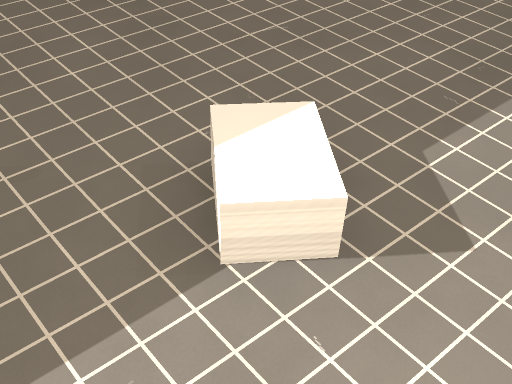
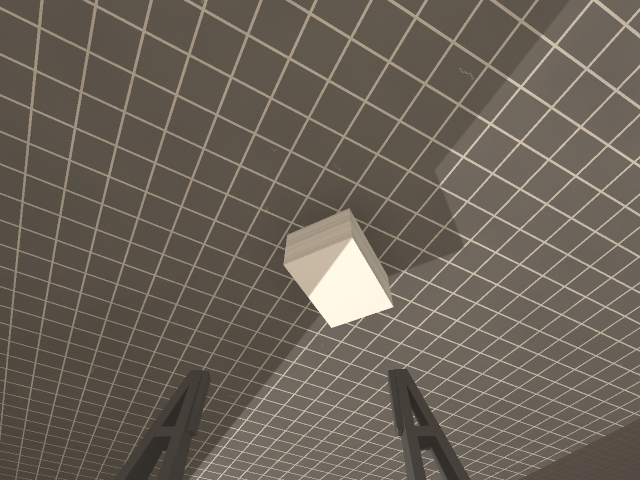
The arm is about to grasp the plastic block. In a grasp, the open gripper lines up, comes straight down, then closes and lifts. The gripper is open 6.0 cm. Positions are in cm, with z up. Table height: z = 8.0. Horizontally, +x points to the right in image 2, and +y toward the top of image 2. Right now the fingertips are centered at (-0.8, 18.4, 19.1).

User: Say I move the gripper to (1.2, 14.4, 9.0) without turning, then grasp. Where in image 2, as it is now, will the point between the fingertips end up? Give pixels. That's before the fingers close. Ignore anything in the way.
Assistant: (342, 267)

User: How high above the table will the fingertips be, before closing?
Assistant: 1.0 cm

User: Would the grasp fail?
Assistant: No

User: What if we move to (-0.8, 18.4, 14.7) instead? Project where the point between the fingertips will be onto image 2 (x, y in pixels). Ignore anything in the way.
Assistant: (303, 283)

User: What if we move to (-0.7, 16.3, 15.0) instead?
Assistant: (307, 322)

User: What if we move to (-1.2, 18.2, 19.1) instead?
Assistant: (287, 376)

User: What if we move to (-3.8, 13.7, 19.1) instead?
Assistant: (230, 441)

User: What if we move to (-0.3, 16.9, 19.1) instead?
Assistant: (314, 398)

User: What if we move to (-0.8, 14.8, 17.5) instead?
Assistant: (303, 391)

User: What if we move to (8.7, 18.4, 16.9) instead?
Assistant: (552, 325)

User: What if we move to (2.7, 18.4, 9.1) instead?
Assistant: (372, 212)
